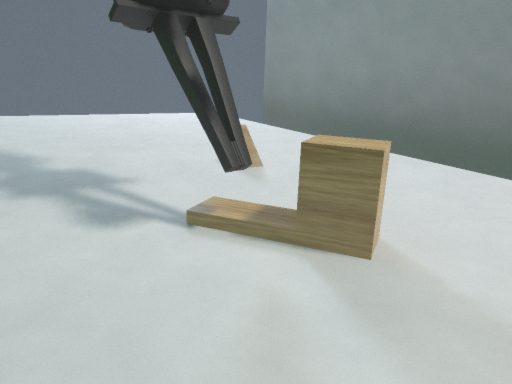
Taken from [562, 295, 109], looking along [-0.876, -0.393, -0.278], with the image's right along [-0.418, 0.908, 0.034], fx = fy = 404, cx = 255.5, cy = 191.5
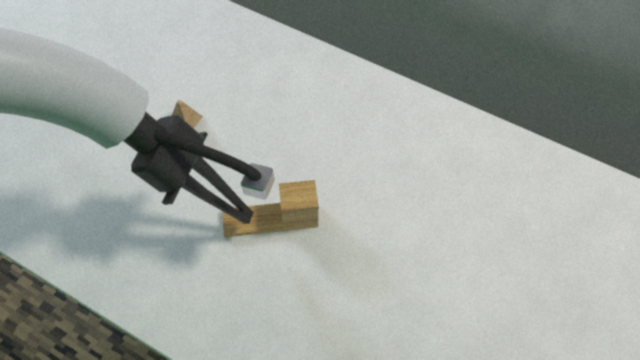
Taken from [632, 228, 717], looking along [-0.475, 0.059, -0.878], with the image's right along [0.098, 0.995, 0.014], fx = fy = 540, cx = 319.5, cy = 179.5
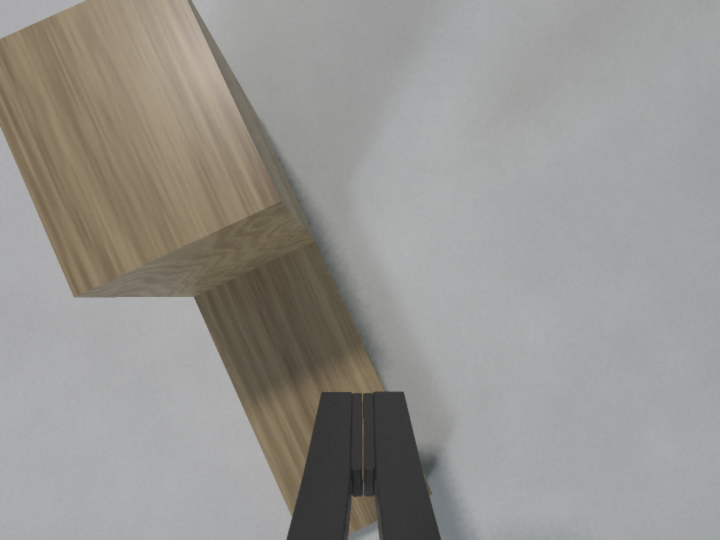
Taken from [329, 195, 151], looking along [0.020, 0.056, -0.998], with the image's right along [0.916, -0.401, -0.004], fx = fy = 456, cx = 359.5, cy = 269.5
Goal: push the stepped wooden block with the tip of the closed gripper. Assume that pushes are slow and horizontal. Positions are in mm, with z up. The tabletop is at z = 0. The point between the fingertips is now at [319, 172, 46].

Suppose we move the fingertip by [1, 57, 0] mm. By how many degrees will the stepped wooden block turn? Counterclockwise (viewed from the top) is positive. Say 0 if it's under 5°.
12

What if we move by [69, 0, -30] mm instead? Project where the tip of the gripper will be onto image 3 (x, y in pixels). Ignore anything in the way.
[576, 287]

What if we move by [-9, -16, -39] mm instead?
[356, 434]

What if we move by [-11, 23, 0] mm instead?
[277, 333]

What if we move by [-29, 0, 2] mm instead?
[244, 461]

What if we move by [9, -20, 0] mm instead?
[437, 473]

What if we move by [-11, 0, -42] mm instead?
[331, 388]

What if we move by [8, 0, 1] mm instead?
[393, 393]
